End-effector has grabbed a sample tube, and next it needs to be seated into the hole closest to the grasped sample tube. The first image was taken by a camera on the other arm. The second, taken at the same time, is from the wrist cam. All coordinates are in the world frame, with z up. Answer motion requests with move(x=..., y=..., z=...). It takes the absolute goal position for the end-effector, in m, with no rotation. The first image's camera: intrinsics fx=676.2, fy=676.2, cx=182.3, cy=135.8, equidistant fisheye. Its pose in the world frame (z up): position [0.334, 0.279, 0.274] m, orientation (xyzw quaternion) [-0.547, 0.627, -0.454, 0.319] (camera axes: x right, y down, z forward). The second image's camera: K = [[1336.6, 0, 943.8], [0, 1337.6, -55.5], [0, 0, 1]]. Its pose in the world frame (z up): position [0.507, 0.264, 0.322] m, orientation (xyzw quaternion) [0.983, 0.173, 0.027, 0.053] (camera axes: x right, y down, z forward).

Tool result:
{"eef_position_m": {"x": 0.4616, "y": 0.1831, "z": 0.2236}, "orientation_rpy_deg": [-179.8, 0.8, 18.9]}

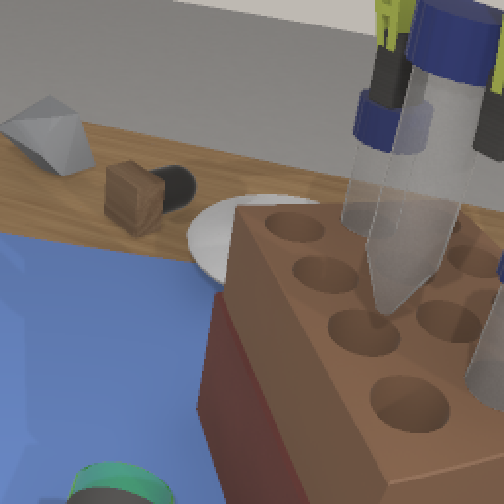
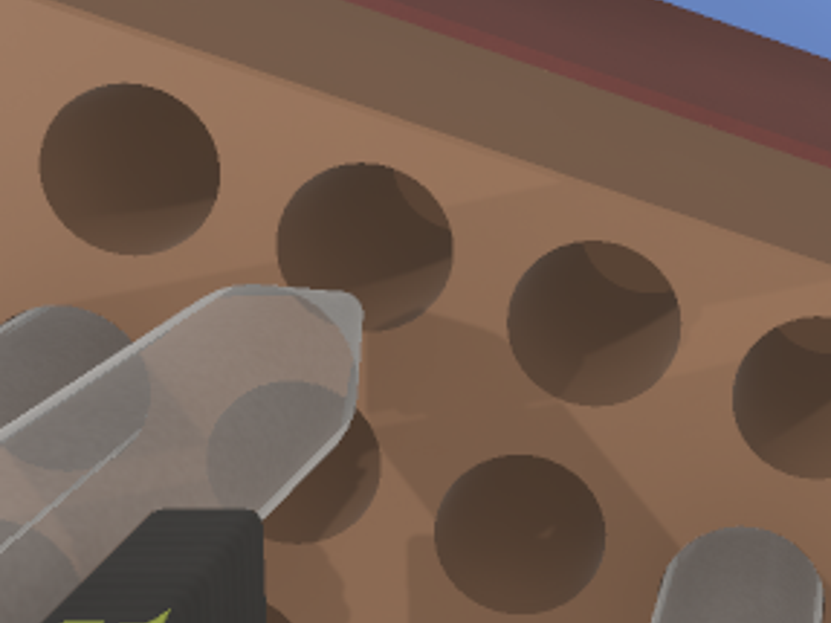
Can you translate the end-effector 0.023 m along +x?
move(x=0.4846, y=0.1831, z=0.2236)

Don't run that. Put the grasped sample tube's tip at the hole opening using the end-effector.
move(x=0.4601, y=0.1886, z=0.2170)
